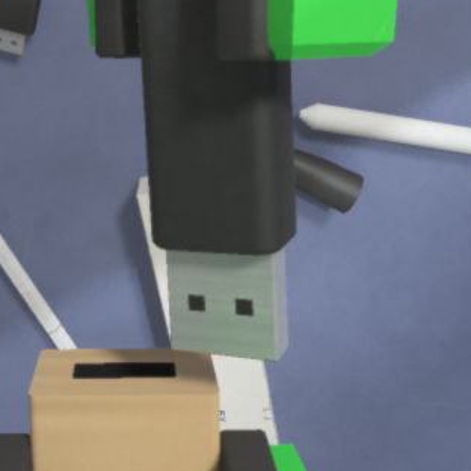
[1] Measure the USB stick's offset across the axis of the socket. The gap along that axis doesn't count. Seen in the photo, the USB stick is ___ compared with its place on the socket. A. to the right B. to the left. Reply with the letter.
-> A
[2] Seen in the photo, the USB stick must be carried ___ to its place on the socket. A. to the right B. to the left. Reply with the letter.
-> B
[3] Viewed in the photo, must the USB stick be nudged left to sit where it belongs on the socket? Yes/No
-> Yes
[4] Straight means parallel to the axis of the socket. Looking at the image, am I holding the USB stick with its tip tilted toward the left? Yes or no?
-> No
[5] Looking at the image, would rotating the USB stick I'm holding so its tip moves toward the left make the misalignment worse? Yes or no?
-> No
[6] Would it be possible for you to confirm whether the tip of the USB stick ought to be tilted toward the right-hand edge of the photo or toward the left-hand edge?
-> It ought to be tilted toward the left-hand edge.
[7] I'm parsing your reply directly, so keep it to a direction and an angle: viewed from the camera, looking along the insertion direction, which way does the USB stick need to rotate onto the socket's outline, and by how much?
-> counterclockwise 25°
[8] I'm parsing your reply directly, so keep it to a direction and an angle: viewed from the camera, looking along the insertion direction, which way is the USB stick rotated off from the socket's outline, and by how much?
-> clockwise 25°
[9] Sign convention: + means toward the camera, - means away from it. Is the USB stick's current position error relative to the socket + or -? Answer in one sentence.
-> The error is +.
